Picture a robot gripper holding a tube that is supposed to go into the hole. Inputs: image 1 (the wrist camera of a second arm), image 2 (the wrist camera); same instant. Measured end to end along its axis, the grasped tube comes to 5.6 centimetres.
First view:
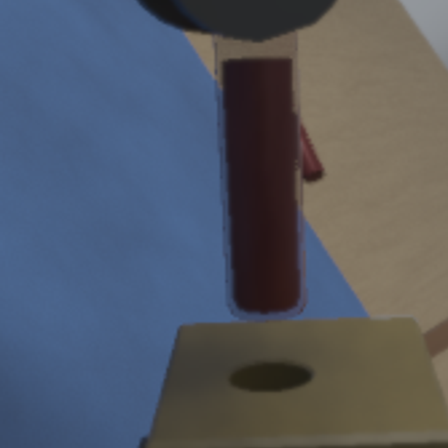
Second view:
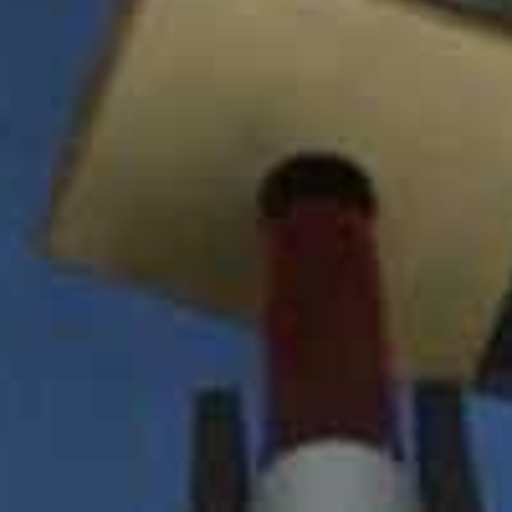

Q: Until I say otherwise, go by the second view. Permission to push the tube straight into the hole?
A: Yes. It's lined up and straight, so guide it straight in.
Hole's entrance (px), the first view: (270,374)
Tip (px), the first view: (267,310)
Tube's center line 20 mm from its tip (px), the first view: (260,152)
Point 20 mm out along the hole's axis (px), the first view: (263,220)
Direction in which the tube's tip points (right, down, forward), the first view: [0.04, 0.98, 0.20]
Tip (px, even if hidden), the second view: (319,247)
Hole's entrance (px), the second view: (317,208)
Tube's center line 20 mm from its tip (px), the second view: (325,355)
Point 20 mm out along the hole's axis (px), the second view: (322,306)
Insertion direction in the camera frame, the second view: [0.02, -0.23, 0.97]
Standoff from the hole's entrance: 8.5 mm
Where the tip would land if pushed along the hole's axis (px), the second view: (317,208)
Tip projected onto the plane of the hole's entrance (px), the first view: (270,374)
